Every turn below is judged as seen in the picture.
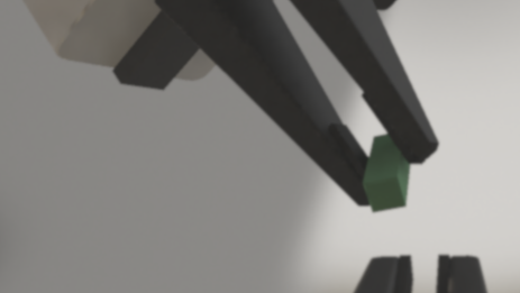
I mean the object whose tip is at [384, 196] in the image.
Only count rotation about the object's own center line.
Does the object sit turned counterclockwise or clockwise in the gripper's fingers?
clockwise
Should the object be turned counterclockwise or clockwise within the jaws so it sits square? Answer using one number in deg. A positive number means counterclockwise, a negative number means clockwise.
32
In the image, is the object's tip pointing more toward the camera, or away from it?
toward
